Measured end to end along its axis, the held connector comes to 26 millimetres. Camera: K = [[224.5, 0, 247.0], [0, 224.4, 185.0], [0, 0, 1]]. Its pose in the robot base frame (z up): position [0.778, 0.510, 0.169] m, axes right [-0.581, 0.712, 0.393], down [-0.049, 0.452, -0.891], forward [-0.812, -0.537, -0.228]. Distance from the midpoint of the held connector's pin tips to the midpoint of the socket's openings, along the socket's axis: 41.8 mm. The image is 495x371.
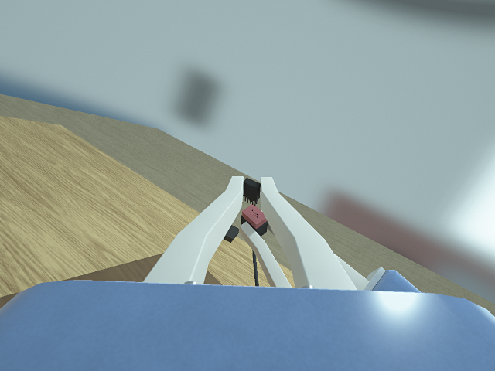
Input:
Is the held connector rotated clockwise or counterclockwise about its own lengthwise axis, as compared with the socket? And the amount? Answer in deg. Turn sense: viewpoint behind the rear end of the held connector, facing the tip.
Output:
Hard to tell from this view: probably between 6 degrees counterclockwise and 36 degrees counterclockwise. I'd look again from closer, or from another side.
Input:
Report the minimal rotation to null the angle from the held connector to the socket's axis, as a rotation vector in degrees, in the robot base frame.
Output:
[2, 0, -1]
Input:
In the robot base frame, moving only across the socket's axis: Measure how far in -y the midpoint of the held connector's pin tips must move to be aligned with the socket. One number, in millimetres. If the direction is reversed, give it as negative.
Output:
10.2
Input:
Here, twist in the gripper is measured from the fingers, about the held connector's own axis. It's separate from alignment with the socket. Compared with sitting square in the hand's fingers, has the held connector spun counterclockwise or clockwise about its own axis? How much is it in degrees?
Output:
Hard to tell from this view: probably between 48 degrees clockwise and 19 degrees clockwise. A closer look or another angle would help.
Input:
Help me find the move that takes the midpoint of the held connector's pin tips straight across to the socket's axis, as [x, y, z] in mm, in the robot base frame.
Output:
[-13.5, -10.2, 11.2]
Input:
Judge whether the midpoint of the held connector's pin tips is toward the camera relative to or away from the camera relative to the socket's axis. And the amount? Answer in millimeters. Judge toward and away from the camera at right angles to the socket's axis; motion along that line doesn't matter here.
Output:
19.9 mm toward
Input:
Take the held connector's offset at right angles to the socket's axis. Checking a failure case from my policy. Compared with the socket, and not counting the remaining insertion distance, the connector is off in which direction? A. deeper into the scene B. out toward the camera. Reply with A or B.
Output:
B
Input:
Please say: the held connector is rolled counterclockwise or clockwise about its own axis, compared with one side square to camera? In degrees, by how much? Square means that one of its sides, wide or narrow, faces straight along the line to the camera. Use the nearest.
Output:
Can't tell exactly from this view: somewhere between 34 degrees clockwise and 4 degrees clockwise. I'd look again from closer, or from another side.
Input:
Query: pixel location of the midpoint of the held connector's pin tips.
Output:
[250, 202]
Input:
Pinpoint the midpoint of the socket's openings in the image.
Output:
[254, 213]
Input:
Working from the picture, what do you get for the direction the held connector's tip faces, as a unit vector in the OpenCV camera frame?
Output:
[-0.03, 0.69, 0.72]
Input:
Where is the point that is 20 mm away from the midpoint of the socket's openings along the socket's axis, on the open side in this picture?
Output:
[255, 201]
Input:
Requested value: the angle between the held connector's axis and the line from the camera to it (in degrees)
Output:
39
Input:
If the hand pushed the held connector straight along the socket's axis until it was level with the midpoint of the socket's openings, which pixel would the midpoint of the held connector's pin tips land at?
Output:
[250, 228]
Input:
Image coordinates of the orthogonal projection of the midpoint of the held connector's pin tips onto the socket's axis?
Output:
[255, 186]
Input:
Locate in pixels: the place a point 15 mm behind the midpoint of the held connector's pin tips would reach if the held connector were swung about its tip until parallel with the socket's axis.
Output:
[251, 190]
